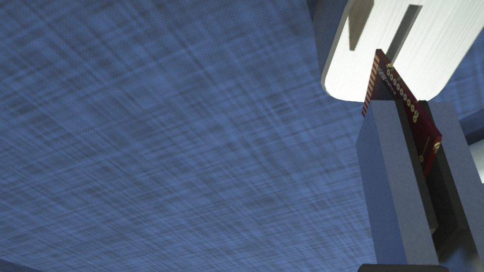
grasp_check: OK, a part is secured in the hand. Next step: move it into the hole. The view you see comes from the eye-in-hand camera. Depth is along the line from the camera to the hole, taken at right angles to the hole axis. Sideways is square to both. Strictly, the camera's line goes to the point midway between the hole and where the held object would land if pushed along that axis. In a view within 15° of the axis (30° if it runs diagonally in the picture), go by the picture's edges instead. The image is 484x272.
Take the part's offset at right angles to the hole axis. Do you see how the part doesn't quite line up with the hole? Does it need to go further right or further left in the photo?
It needs to go further right.
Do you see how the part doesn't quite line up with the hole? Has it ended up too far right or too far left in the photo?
It's ended up too far left.
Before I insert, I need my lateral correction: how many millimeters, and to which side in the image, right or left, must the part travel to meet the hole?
10.9 mm, right
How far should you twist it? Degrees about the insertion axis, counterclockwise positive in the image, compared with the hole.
-6
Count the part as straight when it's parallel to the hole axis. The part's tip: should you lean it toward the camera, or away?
toward
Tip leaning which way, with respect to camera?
Away from the camera.
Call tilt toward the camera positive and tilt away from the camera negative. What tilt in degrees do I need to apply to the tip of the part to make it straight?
+6°
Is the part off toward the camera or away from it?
away
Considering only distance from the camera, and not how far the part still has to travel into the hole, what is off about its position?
It is too far from the camera
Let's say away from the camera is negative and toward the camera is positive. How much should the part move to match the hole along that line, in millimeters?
+5.0 mm
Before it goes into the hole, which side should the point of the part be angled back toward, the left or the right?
It should be angled back toward the right.
